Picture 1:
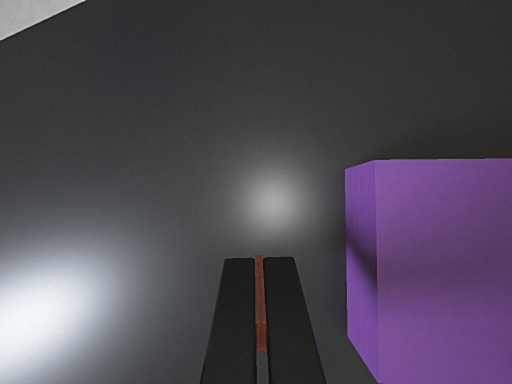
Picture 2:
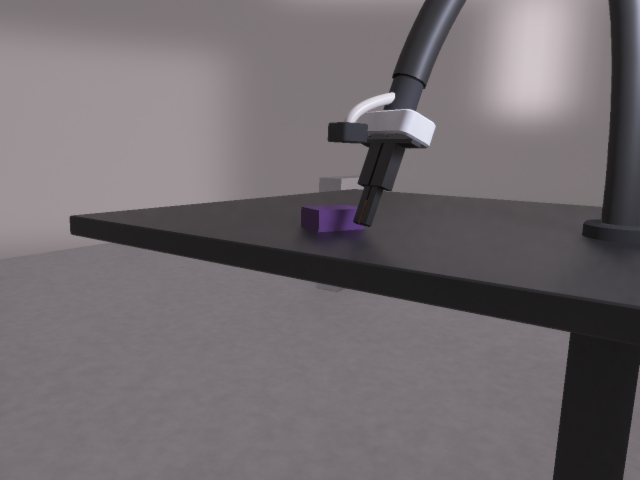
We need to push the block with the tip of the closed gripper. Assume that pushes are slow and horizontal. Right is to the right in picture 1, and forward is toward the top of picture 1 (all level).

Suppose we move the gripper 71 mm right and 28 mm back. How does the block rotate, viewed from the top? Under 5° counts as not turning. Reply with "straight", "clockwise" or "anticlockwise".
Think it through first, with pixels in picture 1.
The push goes from (259, 266) to (435, 335).
In picture 1, it goes mostly right.
The center of mass is at (419, 259).
The push's line passes below the center of mass.
Pushing right, below the center of mass, turns it counterclockwise.
Answer: anticlockwise

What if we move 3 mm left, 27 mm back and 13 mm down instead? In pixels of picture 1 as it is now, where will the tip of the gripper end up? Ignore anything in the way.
(252, 316)

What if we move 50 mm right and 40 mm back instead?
(384, 365)

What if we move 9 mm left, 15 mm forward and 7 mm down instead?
(237, 227)
